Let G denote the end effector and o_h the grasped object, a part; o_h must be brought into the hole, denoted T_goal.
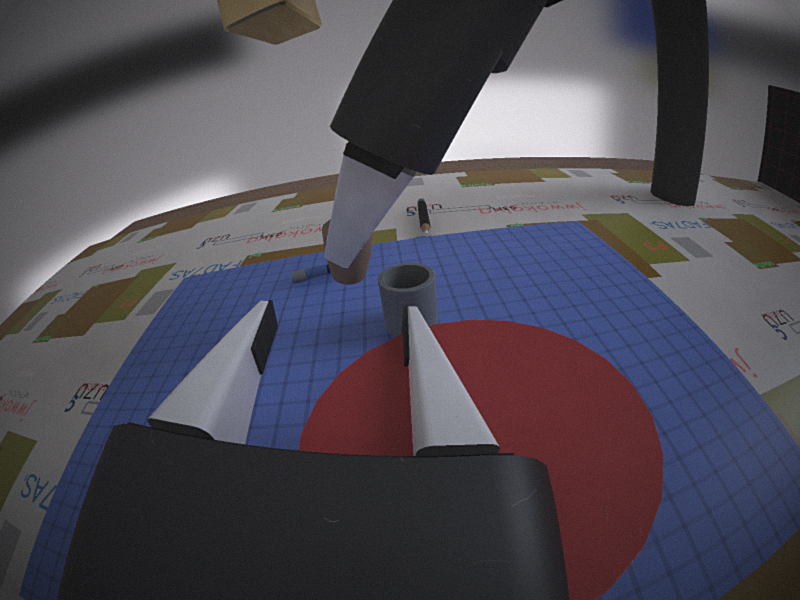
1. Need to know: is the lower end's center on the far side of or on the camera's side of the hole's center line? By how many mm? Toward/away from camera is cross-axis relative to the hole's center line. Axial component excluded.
far side, 9.6 mm
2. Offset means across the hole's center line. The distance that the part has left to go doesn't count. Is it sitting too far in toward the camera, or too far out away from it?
Too far out away from it
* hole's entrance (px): (406, 276)
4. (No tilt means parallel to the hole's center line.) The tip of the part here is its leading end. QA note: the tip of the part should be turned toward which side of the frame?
Right
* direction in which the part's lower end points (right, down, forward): [-0.06, 0.74, 0.67]
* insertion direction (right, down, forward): [0.11, 0.83, 0.55]
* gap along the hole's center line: 2.4 mm
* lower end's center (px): (348, 273)
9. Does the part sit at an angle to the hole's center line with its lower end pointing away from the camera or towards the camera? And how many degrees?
away, 10 deg
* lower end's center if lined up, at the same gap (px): (405, 272)
